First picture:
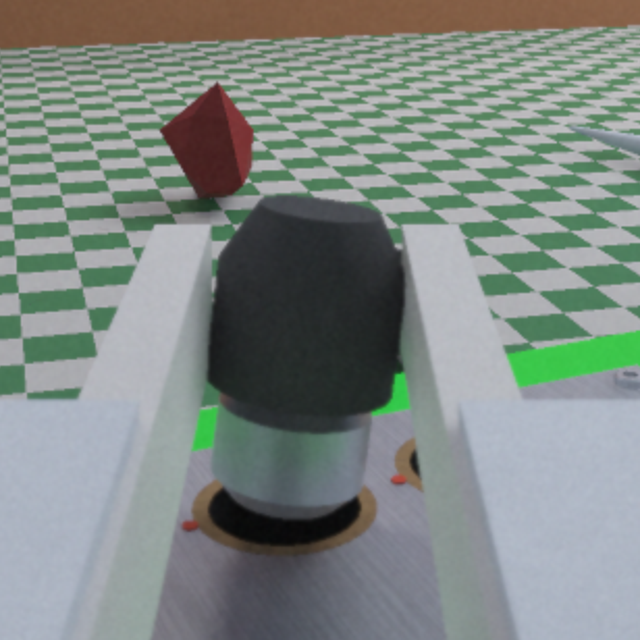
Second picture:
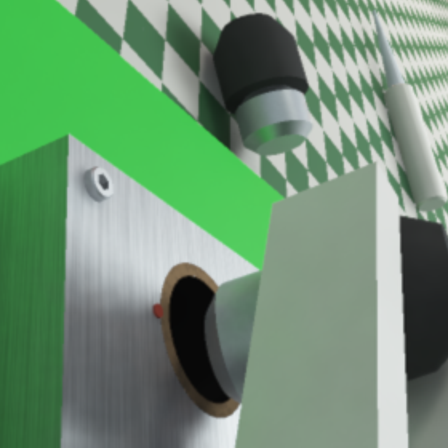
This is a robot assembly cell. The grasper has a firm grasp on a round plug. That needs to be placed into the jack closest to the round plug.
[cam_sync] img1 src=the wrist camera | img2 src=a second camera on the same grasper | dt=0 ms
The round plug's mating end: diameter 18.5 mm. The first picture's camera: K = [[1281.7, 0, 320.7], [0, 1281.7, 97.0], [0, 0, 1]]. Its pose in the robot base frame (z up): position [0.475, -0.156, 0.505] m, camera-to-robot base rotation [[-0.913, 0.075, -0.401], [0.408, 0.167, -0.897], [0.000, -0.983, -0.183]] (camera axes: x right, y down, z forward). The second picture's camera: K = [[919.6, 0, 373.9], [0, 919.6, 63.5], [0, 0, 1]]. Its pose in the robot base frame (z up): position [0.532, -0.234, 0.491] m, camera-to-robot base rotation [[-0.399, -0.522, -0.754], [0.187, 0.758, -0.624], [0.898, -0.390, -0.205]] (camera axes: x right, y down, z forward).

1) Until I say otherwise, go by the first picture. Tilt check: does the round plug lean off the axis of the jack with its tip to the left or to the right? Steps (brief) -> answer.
Tip at (284, 495)
30 mm back along its center line: (315, 251)
If it were straight, that would be at (282, 255)
The difference has a component of 32.9 px to the right
At about 8.56 px/mm, that's 32.9 / 8.56 = 3.8 mm
Its tail end leans asin(3.8 / 30) = 7° that way, so its tip points to the left
So: left
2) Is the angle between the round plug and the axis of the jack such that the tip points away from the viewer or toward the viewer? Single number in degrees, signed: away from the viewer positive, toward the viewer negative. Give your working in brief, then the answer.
If it were straight, the round plug would be seen about 62° from end-on
It's seen about 67° from end-on
Its tail end leans 67 - 62 = 5° away from the viewer, so its tip points toward the viewer
So: -5
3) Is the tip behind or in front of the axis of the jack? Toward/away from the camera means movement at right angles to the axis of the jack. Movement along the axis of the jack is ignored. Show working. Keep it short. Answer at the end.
The first picture: tip at (284, 495), jack at (284, 506)
The second picture: tip at (223, 352), jack at (205, 338)
Let g be the gap along the axis, d the offset away from the first picture's camera, and s the offset to the right in the first picture
s ≈ 0.0 mm
In the first picture it looks 1.3 mm out along the axis: 0.88 g + 0.47 d = 1.3
In the second picture it looks 2.8 mm across the axis (down is positive): -0.65 d + 0.76 s = 2.8
Solving: g = 3.8 mm, d = -4.3 mm
So: in front
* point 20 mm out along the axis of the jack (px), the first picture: (283, 353)
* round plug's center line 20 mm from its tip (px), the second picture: (356, 308)
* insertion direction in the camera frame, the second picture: [-0.90, 0.39, 0.21]
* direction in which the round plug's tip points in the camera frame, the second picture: [-0.94, 0.33, 0.07]
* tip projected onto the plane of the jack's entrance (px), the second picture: (200, 360)
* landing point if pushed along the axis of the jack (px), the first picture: (284, 524)
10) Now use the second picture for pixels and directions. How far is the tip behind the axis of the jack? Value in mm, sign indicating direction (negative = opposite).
-3.3
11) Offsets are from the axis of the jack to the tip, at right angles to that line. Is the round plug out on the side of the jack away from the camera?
No
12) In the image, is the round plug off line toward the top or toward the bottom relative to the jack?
Toward the bottom
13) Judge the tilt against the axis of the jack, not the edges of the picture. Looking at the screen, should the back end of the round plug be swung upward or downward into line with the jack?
upward
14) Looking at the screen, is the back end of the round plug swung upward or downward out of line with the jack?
downward
